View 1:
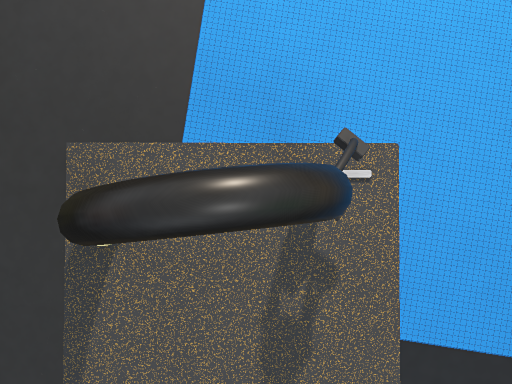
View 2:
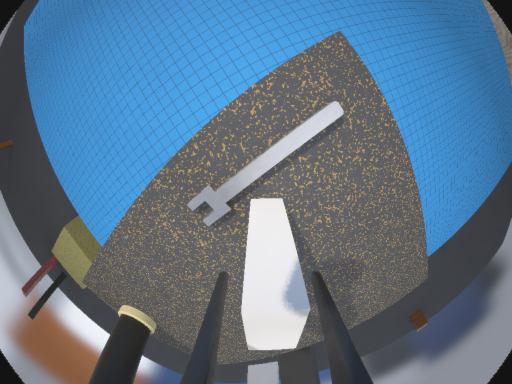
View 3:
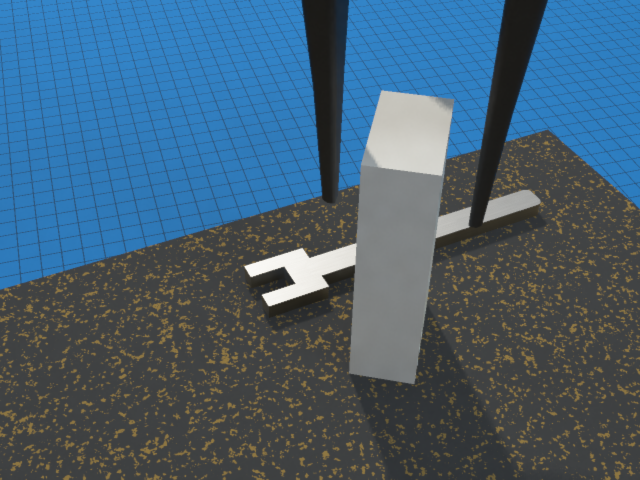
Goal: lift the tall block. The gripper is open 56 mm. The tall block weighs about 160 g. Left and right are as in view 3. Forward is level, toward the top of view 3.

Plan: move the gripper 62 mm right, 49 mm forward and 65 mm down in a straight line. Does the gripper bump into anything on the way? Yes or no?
Yes
